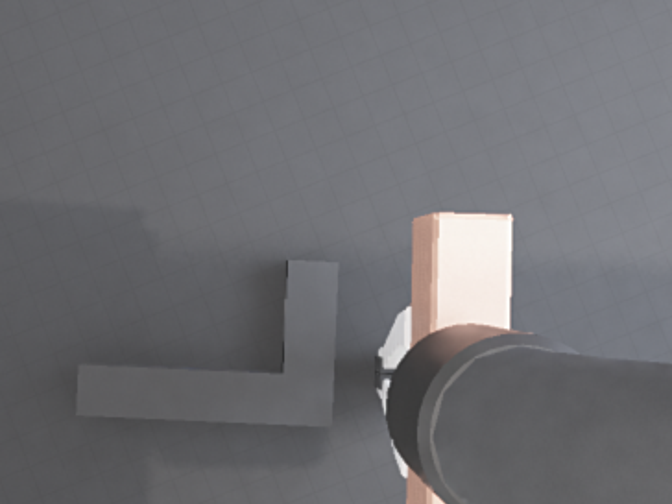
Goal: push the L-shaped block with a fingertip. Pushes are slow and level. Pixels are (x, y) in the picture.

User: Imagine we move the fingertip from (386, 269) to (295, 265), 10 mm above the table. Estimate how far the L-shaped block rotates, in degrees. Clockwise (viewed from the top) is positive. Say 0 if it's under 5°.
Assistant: -19
